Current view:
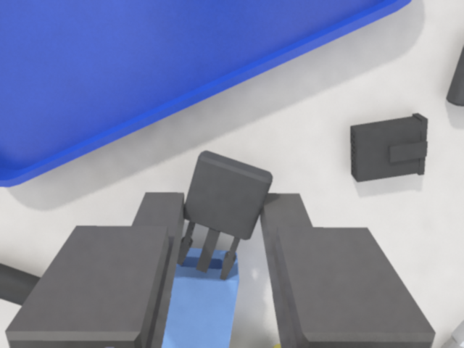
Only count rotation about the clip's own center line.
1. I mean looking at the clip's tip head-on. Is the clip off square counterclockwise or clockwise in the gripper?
counterclockwise

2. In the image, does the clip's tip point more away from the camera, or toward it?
away

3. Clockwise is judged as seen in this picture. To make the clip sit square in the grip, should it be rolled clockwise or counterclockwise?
counterclockwise

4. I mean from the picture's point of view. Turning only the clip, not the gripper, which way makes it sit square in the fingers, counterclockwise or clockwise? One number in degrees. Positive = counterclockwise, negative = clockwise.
10
